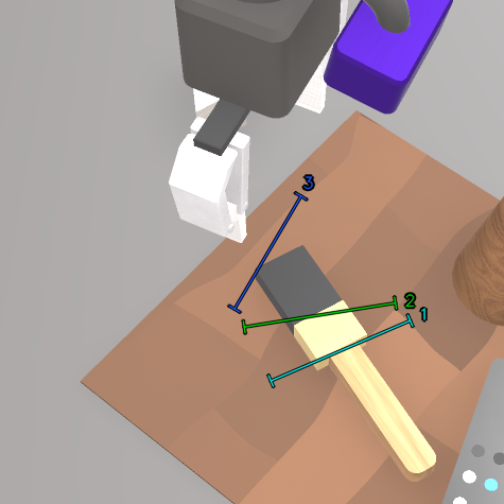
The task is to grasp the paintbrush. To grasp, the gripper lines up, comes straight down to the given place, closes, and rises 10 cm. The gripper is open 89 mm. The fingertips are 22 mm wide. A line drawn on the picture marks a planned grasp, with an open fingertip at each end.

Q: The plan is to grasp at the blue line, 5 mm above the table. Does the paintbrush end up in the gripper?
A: No
